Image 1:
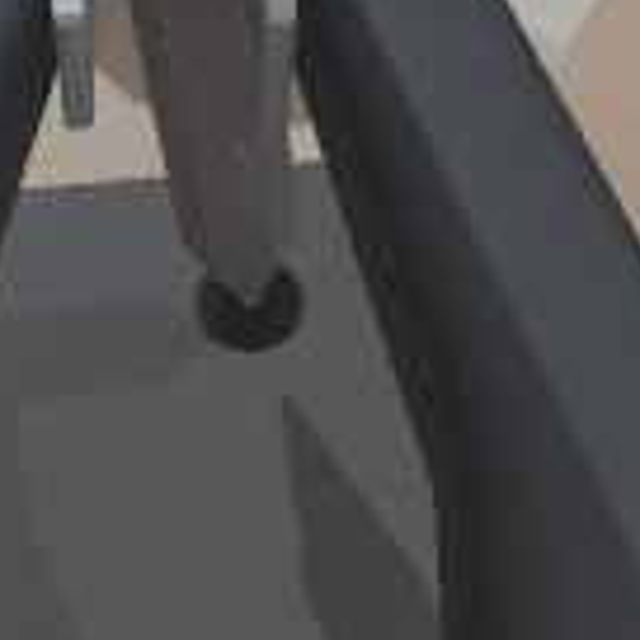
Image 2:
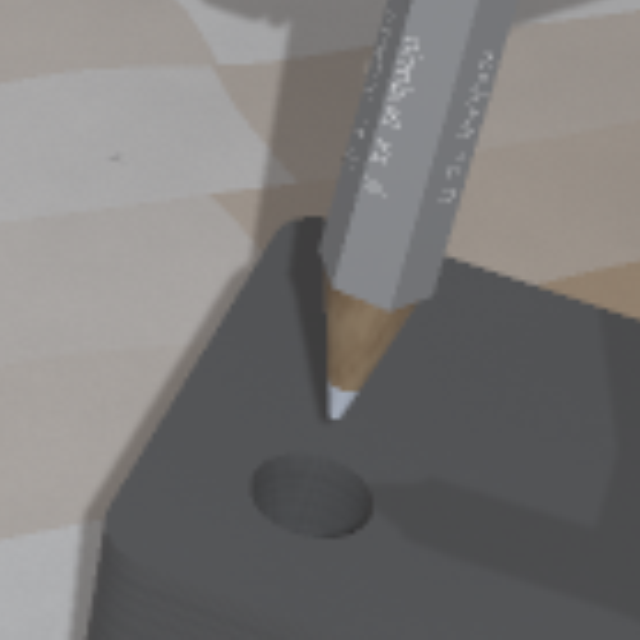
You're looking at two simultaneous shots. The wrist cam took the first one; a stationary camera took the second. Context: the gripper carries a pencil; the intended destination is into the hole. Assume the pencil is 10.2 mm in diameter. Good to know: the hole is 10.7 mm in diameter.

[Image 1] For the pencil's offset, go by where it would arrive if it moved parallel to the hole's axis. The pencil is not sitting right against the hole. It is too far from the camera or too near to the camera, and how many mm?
Too near to the camera, by 2.8 mm.
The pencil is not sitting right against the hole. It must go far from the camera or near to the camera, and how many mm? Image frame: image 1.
Far from the camera, by 2.8 mm.
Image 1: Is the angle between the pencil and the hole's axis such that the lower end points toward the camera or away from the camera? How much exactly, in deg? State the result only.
away, 2°
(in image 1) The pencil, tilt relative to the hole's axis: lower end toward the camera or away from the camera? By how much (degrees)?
away, 2°
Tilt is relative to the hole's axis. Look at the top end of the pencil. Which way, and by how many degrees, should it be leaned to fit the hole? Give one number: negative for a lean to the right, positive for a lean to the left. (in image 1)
-4°
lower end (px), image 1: [251, 300]
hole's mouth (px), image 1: [249, 302]
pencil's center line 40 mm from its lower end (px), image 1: [215, 82]
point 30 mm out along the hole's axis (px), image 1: [252, 143]
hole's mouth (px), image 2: [311, 495]
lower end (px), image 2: [334, 415]
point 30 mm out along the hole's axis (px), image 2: [367, 186]
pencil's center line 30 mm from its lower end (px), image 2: [421, 110]
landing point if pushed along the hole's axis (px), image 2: [323, 476]
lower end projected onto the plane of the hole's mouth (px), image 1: [250, 328]
